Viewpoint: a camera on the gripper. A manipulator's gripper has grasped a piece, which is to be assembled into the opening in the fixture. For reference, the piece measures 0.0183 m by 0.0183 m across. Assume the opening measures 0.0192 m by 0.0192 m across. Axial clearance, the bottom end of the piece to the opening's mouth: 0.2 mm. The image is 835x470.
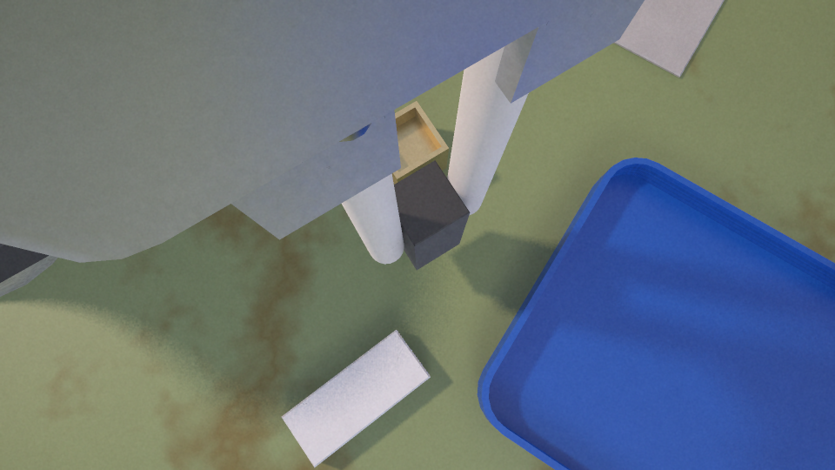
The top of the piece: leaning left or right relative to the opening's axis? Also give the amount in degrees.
0°
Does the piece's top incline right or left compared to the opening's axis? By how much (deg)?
0°
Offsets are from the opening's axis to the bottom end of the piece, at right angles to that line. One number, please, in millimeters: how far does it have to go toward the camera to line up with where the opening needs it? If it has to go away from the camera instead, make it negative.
-38.3 mm
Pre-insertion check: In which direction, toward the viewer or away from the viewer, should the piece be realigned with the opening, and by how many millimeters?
Away from the viewer, 38.3 mm
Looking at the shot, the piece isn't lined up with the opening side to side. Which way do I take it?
Left
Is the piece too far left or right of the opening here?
right
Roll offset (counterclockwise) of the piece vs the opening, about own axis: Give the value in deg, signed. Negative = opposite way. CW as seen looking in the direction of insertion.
0
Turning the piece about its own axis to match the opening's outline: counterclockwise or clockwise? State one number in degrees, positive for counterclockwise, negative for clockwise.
0
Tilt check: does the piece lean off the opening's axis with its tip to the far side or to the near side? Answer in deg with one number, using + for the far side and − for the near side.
0
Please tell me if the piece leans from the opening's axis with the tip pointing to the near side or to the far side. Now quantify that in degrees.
0°
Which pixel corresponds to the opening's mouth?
(407, 139)
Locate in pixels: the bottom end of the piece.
(424, 236)
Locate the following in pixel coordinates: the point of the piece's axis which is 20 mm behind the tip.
(424, 223)
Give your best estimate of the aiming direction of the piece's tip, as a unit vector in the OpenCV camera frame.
[0.01, 0.22, 0.98]
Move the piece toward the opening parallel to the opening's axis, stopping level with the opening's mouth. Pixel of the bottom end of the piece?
(424, 236)
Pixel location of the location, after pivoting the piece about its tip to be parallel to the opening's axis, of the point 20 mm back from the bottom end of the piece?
(425, 223)
